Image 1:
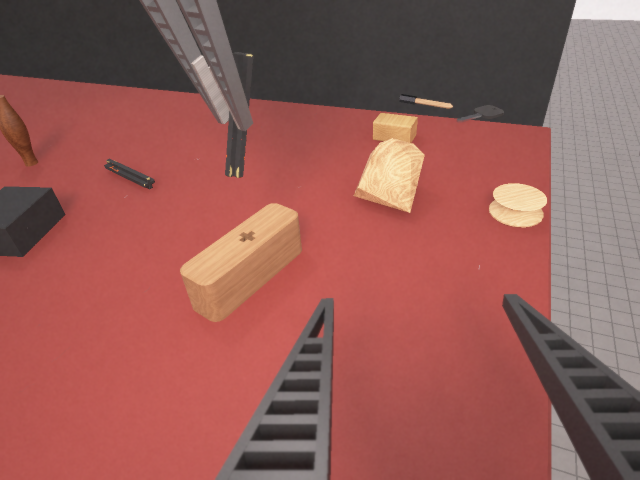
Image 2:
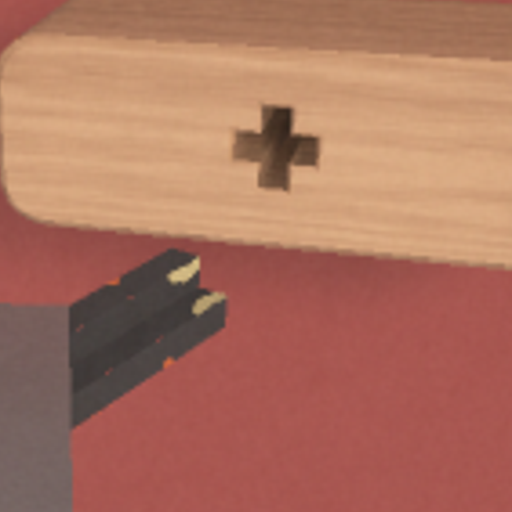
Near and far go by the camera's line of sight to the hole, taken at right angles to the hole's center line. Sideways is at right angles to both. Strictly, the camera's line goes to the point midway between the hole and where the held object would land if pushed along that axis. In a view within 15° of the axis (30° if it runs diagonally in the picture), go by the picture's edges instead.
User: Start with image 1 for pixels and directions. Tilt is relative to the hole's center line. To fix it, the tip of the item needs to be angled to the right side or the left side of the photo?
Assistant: It needs to be angled to the right side.
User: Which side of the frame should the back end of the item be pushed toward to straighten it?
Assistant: Left
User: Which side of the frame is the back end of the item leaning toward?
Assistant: Right
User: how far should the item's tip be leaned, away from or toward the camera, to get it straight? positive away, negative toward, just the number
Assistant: +11°
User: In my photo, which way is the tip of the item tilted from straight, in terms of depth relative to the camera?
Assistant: Toward the camera
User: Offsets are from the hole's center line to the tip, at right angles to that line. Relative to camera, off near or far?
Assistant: Far
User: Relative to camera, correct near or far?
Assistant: Near
